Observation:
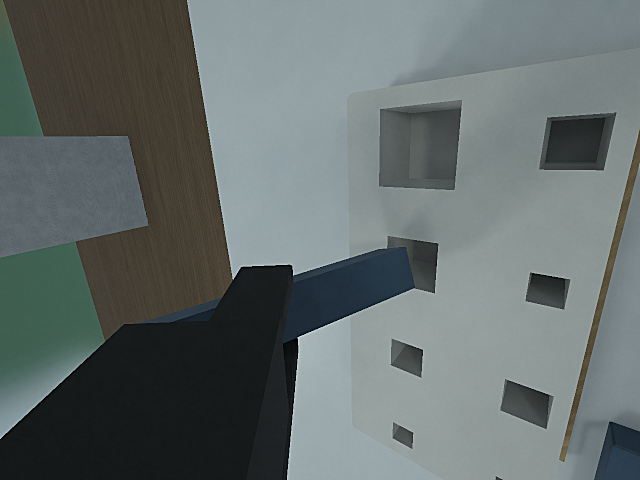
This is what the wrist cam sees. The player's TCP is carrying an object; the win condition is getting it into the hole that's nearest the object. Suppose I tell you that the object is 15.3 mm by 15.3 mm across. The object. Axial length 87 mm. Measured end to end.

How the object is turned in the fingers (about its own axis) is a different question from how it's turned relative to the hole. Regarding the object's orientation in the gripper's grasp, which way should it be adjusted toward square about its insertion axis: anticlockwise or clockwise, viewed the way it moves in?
Clockwise
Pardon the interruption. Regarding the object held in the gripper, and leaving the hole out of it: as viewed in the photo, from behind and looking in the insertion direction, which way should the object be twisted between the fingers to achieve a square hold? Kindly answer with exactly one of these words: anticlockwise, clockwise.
clockwise
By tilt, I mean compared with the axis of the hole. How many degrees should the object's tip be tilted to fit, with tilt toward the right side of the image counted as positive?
-21°
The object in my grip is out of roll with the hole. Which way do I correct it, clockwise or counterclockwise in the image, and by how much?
Clockwise, by 19°.
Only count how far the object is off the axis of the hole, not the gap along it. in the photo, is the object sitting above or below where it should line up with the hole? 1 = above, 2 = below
1
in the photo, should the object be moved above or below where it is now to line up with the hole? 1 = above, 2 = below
2
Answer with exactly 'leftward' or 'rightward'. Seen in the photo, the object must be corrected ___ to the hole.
rightward
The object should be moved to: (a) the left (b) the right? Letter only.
b
